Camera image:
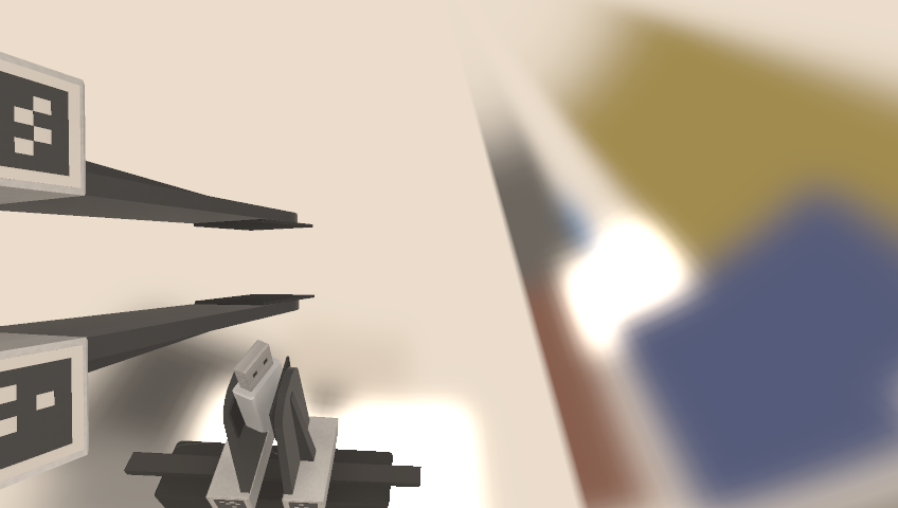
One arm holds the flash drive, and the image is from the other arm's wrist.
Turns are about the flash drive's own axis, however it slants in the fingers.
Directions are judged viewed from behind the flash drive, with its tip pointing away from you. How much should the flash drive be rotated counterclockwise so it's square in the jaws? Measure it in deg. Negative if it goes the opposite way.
-20
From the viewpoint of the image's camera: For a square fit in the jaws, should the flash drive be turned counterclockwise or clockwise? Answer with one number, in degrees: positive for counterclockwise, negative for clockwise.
20
